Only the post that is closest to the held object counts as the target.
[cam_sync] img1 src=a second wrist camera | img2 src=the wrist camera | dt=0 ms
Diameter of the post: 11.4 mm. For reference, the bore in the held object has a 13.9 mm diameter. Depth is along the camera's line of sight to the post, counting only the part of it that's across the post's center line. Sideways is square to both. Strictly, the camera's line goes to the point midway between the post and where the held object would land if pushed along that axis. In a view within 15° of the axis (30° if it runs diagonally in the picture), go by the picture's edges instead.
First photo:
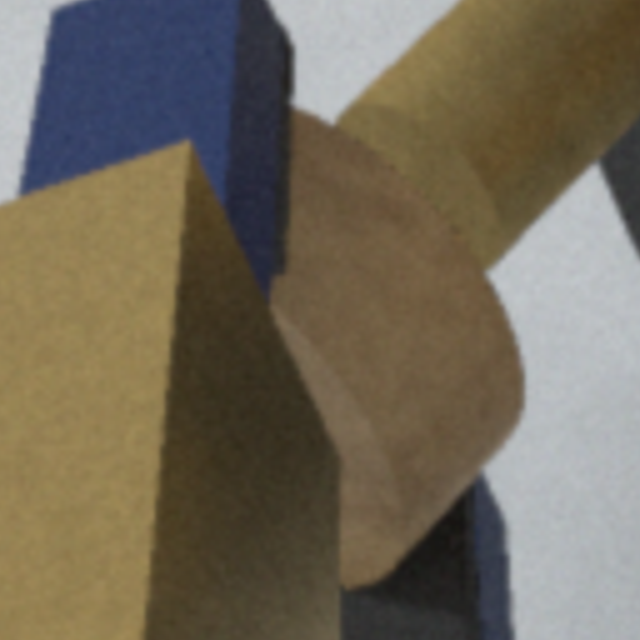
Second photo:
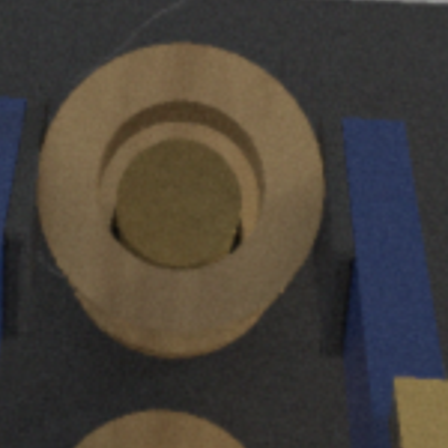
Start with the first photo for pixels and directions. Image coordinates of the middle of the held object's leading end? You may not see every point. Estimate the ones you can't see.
[344, 275]
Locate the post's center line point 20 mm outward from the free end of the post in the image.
[166, 437]
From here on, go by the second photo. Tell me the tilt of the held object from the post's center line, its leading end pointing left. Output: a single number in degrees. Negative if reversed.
0
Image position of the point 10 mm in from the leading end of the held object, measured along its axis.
[180, 184]
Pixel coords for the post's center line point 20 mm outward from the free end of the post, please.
[181, 167]
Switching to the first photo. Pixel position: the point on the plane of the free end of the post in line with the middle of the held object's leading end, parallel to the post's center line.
[428, 192]
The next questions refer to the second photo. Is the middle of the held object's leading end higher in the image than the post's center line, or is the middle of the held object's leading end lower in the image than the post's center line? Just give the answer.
Lower
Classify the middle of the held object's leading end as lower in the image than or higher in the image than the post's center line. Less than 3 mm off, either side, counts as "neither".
neither
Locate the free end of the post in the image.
[178, 201]
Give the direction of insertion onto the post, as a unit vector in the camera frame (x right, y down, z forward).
[-0.02, 0.30, 0.95]
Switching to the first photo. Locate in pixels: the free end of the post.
[416, 189]
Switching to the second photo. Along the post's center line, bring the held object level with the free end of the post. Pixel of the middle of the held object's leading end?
[178, 211]
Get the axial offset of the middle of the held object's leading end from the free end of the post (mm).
7.0
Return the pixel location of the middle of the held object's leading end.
[179, 201]
